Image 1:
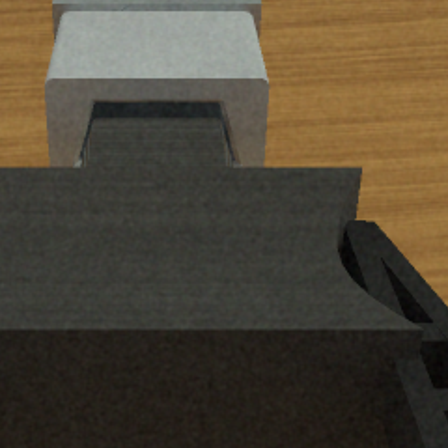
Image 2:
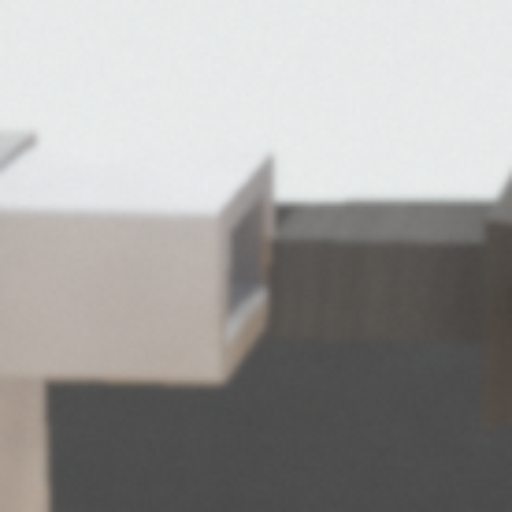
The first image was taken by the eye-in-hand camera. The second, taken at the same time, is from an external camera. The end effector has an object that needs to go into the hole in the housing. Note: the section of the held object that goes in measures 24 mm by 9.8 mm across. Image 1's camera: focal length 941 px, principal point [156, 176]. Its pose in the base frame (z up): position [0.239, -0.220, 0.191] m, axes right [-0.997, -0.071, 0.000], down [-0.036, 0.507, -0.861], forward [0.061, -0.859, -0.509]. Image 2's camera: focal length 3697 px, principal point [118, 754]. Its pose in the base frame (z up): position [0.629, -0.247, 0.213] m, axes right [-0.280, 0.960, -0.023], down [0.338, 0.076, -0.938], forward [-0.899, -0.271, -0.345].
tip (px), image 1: [156, 146]
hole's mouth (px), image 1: [156, 134]
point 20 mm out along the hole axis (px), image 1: [156, 204]
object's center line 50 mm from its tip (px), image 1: [156, 382]
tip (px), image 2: [283, 265]
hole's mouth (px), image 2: [247, 264]
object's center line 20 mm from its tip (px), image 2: [468, 270]
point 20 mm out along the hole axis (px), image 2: [432, 269]
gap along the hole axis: 3.9 mm
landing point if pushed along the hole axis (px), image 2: [247, 264]
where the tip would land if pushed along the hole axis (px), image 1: [156, 134]

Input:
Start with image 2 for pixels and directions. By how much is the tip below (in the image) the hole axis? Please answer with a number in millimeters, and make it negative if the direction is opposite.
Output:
0.0

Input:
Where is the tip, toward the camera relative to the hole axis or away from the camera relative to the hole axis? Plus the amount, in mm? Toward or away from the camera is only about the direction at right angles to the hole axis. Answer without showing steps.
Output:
0.0 mm

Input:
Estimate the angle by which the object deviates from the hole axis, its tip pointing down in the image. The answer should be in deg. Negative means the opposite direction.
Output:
0
